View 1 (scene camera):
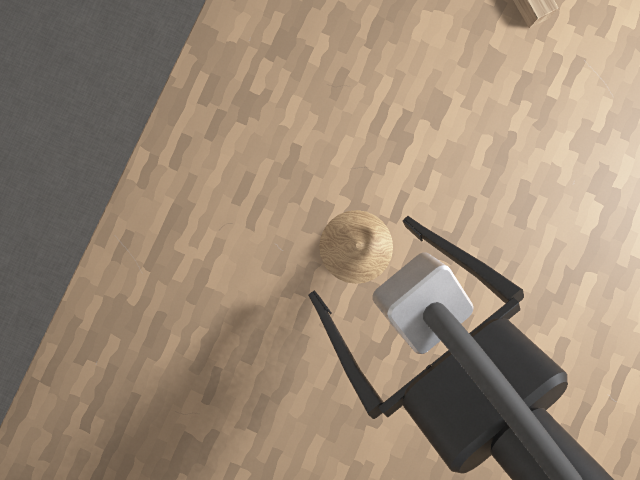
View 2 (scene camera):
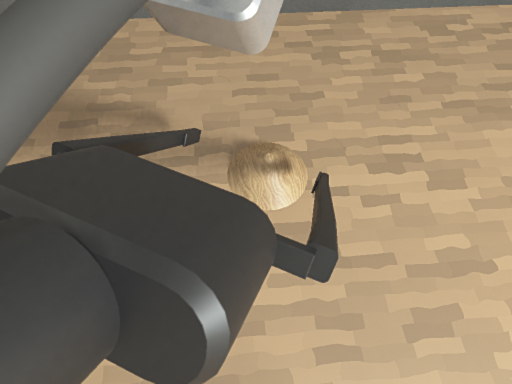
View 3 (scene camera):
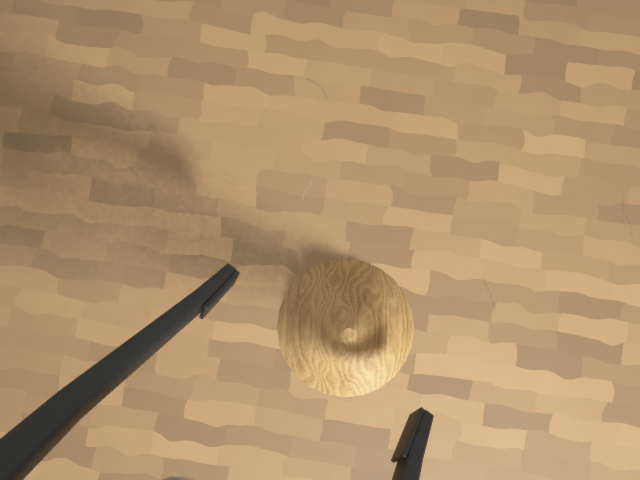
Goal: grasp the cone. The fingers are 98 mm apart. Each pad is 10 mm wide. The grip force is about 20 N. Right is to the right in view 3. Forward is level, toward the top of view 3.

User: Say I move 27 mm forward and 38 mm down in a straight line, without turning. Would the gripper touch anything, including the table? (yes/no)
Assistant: yes
